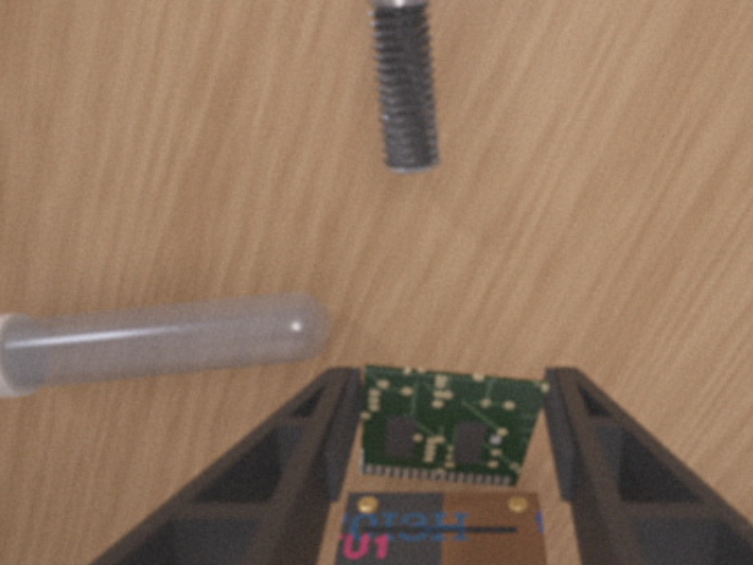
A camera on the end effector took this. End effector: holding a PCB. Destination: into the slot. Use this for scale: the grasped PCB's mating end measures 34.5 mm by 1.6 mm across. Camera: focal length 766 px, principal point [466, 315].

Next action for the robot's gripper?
Swing the PCB's rear end 6° left and 21° away from the camera, pivoting on its leading end. Shift the PCB 0.10 cm away from the camera. Then guide it straight in.
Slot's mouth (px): [440, 529]
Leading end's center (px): [438, 478]
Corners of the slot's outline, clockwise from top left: [363, 525], [516, 525], [517, 533], [362, 533]
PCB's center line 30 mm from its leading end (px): [453, 396]
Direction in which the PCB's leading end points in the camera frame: [-0.12, 0.67, 0.73]
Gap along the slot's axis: 1.57 cm
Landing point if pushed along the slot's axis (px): [439, 532]
